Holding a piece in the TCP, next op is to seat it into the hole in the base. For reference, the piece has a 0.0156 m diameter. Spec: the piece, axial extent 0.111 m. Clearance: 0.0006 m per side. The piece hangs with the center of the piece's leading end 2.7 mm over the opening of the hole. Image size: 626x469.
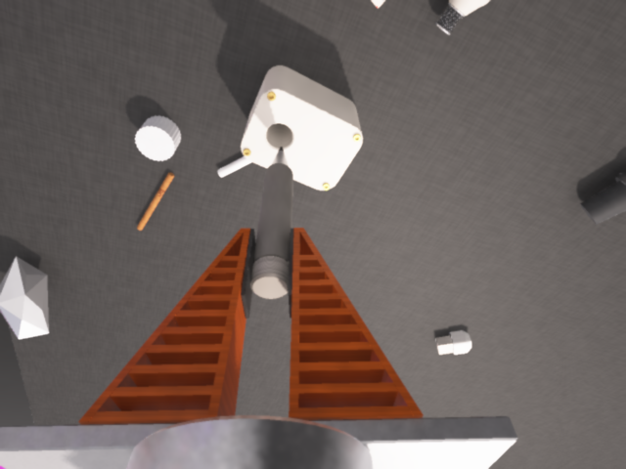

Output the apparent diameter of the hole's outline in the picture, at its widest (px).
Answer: 28 px

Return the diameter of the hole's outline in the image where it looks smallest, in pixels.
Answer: 25 px

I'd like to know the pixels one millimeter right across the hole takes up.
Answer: 1.7

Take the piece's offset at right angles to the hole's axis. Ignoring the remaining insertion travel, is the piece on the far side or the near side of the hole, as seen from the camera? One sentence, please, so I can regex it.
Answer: It is on the far side.

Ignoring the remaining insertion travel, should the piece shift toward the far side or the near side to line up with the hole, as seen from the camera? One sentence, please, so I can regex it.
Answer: It should shift toward the near side.

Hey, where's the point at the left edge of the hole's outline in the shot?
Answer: (265,134)

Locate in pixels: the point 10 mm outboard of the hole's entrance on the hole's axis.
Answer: (278,144)

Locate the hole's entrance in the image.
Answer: (279,136)

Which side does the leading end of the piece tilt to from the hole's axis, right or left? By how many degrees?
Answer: Left, 1.3°

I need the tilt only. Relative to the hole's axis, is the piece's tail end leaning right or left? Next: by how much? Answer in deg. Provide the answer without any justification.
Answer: Right, 1.3°

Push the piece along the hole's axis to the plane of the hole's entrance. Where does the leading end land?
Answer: (281,145)

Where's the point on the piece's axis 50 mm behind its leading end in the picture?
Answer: (277,196)

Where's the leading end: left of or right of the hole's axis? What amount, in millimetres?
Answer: Right, 2 mm

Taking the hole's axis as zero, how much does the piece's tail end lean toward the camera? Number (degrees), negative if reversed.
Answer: -1.0

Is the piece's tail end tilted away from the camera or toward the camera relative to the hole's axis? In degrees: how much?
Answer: Away, 1.0°

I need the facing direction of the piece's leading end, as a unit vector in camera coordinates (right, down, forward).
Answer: [-0.02, -0.67, 0.74]

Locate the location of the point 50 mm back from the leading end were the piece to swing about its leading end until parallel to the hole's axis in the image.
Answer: (275,194)

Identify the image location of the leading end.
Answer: (281,147)
